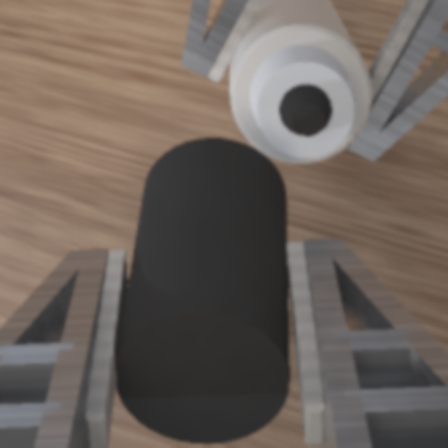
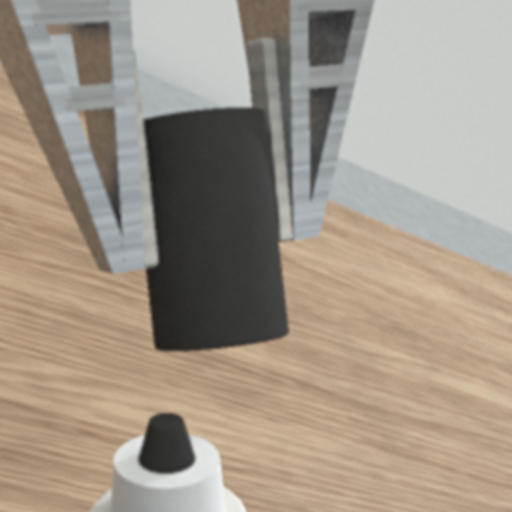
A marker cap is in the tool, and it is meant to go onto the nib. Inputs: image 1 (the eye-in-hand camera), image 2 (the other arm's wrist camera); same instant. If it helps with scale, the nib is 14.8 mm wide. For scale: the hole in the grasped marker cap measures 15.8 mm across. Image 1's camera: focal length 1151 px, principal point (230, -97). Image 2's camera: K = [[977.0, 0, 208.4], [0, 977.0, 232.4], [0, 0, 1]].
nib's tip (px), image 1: (308, 120)
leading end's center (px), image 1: (215, 195)
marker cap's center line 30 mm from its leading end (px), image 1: (201, 378)
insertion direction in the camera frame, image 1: [-0.01, -0.08, 1.00]
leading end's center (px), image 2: (221, 341)
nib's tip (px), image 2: (166, 420)
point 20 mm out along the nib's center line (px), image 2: (164, 268)
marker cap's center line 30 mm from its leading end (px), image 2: (197, 120)
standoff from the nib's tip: 5 mm
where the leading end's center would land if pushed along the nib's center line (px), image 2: (221, 374)
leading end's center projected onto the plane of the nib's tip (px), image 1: (215, 183)
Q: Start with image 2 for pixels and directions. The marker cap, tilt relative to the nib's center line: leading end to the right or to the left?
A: right
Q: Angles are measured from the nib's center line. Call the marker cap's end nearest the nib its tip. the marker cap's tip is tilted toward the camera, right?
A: yes
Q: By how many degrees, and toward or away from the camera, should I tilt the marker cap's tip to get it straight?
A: 18 degrees, away from the camera.
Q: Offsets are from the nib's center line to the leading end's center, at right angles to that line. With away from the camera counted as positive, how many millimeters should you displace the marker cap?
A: -13 mm
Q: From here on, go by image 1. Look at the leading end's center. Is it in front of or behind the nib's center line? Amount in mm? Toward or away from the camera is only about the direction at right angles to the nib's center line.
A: behind, 7 mm
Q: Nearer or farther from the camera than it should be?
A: farther
